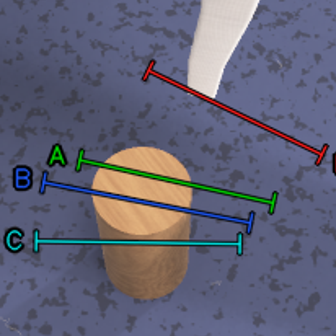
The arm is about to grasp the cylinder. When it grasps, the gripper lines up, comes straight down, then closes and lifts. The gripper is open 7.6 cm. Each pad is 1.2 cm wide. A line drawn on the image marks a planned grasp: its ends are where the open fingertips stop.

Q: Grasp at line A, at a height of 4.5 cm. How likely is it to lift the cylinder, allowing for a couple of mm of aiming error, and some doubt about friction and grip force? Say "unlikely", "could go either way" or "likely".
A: unlikely
